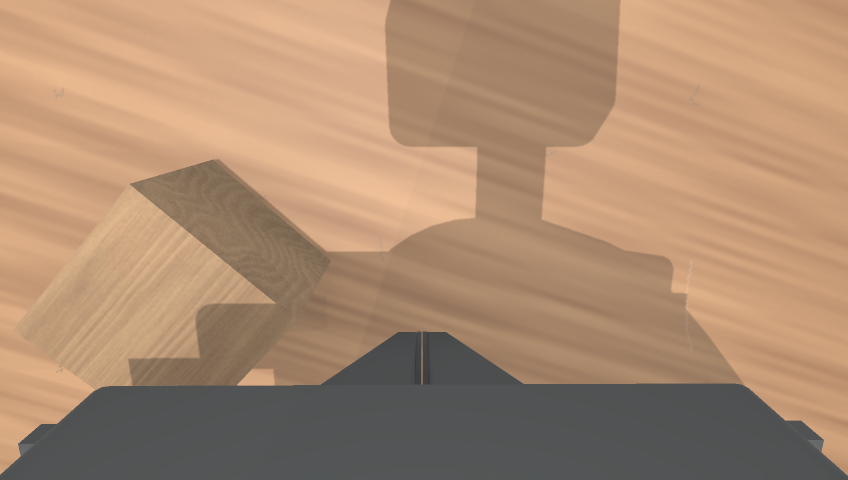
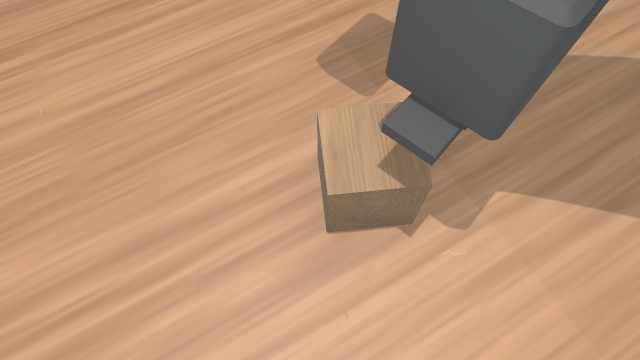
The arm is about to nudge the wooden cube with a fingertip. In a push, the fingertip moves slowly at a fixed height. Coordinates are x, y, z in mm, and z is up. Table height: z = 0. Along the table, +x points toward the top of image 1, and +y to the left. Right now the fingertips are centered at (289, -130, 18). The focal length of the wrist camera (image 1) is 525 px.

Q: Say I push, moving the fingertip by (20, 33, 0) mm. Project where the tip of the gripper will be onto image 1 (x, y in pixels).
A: (281, 272)

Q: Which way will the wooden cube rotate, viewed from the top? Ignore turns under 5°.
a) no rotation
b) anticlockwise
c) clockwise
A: b

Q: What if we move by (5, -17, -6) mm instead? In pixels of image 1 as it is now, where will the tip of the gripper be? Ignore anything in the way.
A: (487, 320)
